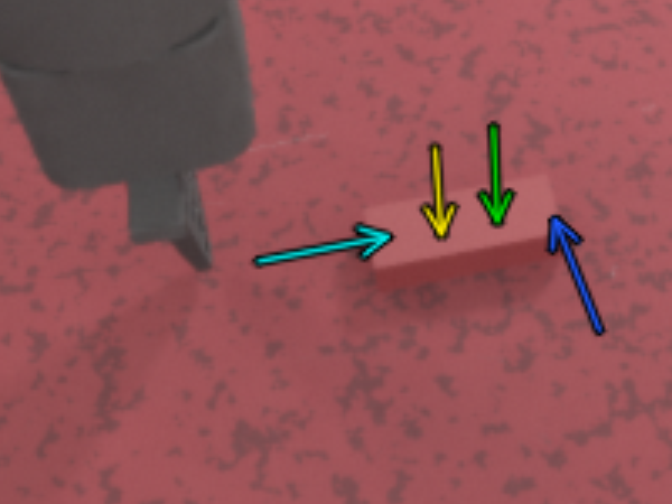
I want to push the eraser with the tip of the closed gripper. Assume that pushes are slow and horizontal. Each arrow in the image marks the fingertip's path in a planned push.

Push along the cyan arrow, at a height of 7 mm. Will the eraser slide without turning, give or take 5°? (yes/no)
yes
